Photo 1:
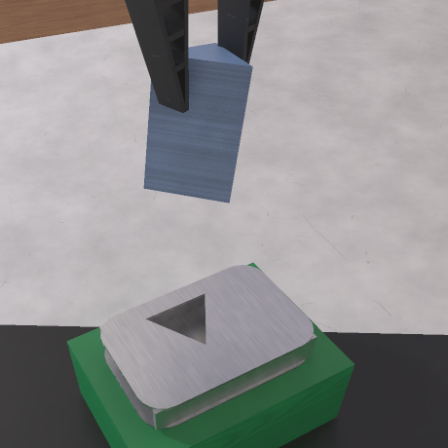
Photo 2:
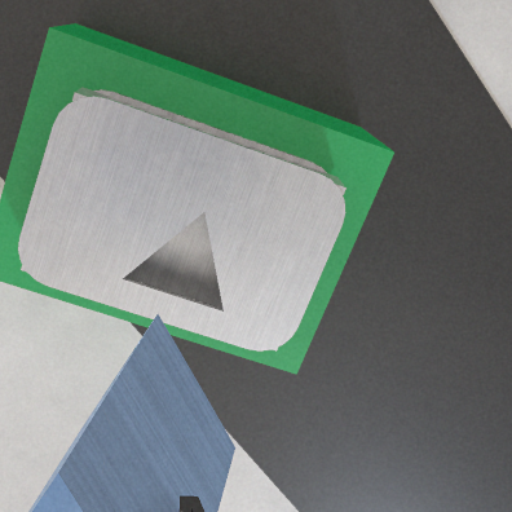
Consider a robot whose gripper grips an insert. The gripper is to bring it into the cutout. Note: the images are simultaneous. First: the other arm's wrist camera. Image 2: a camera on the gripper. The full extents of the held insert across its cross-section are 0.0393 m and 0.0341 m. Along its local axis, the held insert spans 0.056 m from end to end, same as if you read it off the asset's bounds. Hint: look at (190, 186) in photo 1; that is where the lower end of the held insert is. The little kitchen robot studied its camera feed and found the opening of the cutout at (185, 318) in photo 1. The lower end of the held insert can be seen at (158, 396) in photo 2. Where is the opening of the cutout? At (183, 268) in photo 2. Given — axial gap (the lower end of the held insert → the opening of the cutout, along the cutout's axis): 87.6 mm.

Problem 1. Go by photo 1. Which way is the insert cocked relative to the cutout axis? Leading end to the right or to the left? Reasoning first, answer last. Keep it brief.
Leading end at (190, 186)
50 mm back along its center line: (205, 69)
If it were straight, that would be at (189, 77)
The difference has a component of 16.1 px to the right
At about 2.5 px/mm, that's 16.1 / 2.5 = 6.4 mm
Its tail end leans asin(6.4 / 50) = 7° that way, so its leading end points to the left
Answer: Left
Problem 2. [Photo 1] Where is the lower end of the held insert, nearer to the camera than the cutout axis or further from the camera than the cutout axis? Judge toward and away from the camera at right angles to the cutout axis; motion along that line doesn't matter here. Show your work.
Photo 1: leading end at (190, 186), cutout at (185, 318)
Photo 2: leading end at (158, 396), cutout at (183, 268)
Let g be the gap along the axis, d the offset away from photo 1's camera, and s the offset to the right in photo 1
s ≈ 4.0 mm
In photo 1 it looks 61.2 mm out along the axis: 0.68 g + 0.73 d - 0.01 s = 61.2
In photo 2 it looks -4.5 mm across the axis (right is positive): -0.71 d - 0.7 s = -4.5
Solving: g = 87.5 mm, d = 2.4 mm
Answer: Further
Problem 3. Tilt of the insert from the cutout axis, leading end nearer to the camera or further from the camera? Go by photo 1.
Nearer
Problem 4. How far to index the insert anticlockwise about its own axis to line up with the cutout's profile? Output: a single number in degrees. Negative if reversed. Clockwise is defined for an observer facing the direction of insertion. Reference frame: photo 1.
-18
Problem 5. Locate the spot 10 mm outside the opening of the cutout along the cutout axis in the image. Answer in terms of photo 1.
(185, 306)
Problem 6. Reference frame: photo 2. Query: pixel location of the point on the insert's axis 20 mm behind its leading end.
(132, 448)
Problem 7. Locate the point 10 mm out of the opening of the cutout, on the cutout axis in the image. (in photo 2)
(183, 278)
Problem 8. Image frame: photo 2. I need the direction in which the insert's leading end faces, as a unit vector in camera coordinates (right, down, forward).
[0.21, -0.30, 0.93]
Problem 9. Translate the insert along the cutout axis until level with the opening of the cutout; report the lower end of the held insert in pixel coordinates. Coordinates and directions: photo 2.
(171, 264)
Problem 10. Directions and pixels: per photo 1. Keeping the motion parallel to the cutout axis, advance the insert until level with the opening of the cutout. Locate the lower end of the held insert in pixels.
(192, 315)
